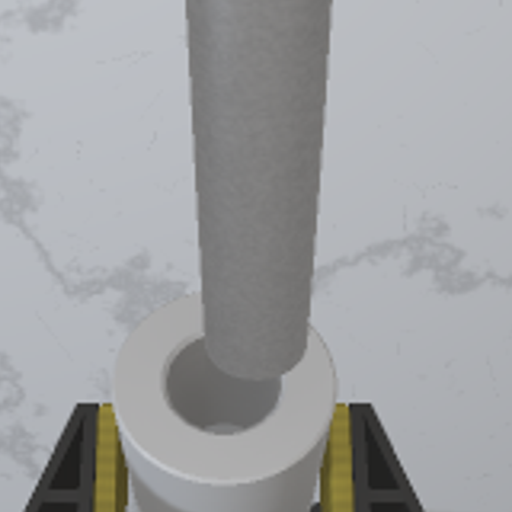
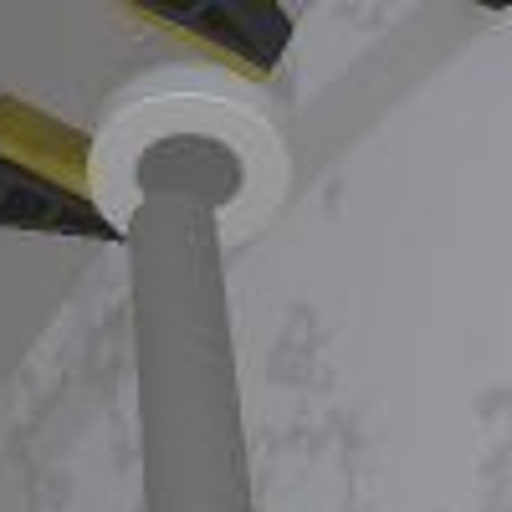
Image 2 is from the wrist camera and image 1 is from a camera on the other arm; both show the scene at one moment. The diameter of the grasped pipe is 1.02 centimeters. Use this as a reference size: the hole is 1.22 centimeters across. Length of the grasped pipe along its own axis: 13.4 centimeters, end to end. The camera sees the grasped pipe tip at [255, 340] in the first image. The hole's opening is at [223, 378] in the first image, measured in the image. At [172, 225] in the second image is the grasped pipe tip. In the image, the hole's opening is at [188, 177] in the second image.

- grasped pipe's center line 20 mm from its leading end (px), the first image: [257, 180]
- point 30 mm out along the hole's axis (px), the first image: [223, 180]
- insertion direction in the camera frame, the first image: [0.00, 0.41, 0.91]
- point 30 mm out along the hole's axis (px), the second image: [167, 316]
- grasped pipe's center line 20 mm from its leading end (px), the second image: [181, 327]
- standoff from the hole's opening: 7 mm
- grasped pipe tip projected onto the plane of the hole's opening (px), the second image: [176, 196]
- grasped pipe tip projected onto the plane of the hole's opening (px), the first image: [253, 376]
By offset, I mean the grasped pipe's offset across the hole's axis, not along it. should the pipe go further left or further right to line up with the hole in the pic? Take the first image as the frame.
further left
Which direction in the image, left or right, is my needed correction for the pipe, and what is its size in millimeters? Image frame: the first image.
Left, 3 mm
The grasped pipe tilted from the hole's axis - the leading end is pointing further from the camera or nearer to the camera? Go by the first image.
nearer
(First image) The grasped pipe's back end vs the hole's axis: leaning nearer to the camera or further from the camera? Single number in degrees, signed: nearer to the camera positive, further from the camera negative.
-8
